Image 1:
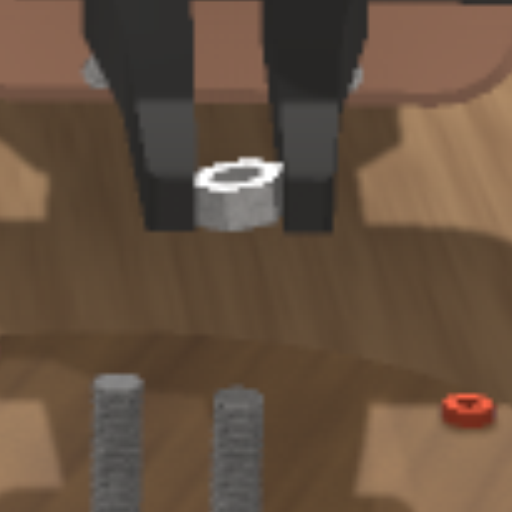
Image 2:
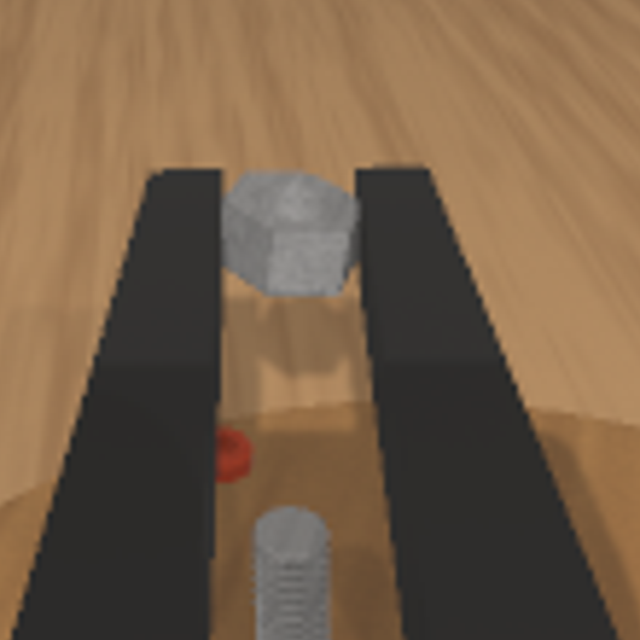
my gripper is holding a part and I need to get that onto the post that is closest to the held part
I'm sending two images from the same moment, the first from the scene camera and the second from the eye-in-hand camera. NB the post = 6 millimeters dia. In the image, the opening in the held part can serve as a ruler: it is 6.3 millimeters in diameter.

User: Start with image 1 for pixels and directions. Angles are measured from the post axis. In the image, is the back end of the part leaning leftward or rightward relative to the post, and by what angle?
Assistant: Leftward, 9°
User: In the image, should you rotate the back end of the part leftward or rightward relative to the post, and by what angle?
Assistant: Rightward, 9°
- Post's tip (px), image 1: (238, 395)
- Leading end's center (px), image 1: (242, 217)
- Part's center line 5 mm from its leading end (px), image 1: (236, 175)
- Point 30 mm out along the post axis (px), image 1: (244, 148)
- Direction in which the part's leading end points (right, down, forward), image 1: [0.13, 0.95, 0.28]
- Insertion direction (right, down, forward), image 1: [-0.02, 0.96, 0.28]
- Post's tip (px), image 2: (290, 530)
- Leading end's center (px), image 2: (286, 264)
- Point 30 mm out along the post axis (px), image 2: (284, 160)
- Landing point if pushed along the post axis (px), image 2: (290, 530)
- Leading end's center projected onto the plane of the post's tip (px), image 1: (238, 395)
